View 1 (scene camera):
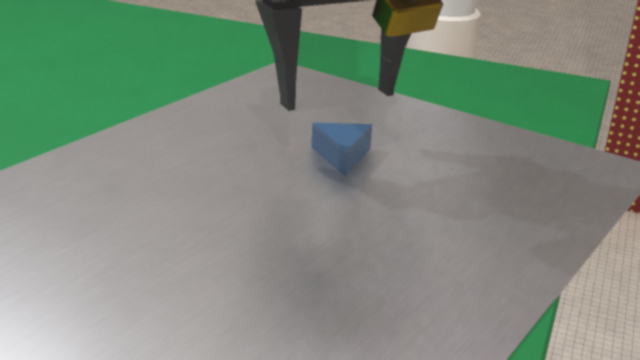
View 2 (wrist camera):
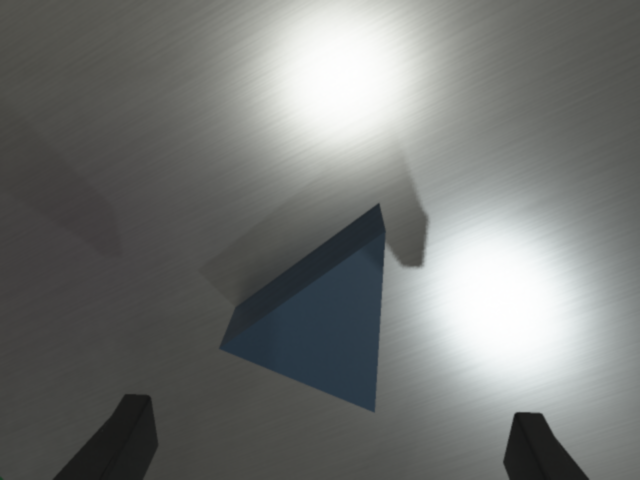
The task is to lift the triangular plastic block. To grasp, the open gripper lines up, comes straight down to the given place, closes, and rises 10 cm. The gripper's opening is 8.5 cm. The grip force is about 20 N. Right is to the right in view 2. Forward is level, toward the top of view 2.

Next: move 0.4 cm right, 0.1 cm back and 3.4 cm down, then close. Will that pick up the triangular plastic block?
Yes
